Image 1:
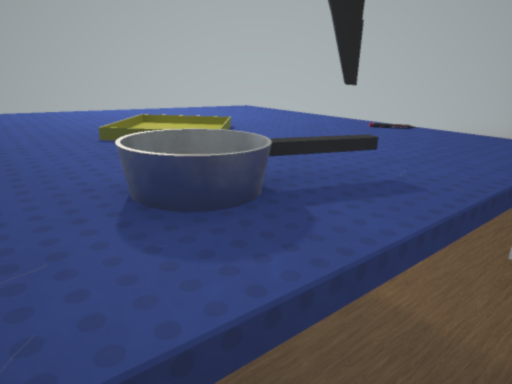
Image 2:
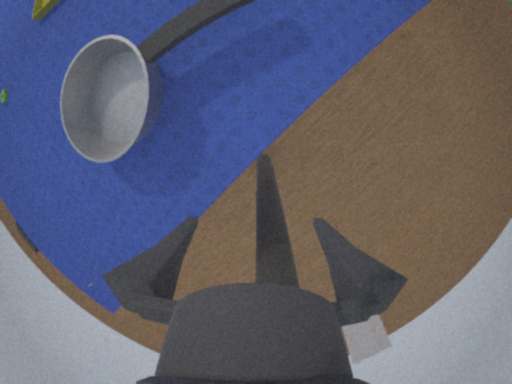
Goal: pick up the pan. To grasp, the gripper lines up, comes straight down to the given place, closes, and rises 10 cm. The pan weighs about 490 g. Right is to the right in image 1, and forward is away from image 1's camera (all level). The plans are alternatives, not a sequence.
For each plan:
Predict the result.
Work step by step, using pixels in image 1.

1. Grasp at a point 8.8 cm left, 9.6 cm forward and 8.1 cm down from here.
Open fingertips: (218, 174) and (312, 180)
Their height above the table: 2.1 cm
Way in: clear.
The fingers overlap it by 2.7 cm from their tips.
Width at the pads: 1.0 cm
Once gripped, the pads press on it about 20° from head-on.
Weight: about 490 g
Center of mass: (207, 170), 5.9 cm horizontally from the middle of where it's gripped
That's more twist than the pads can resist.
Answer: It swings in the fingers, since they grip too far from its center of mass.

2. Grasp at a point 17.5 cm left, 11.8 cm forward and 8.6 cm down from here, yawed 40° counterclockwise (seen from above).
Open fingertips: (125, 179) and (211, 169)
Their height above the table: 1.6 cm
Way in: a finger hits the pan at (120, 143).
Answer: A finger hits the pan on the way in.
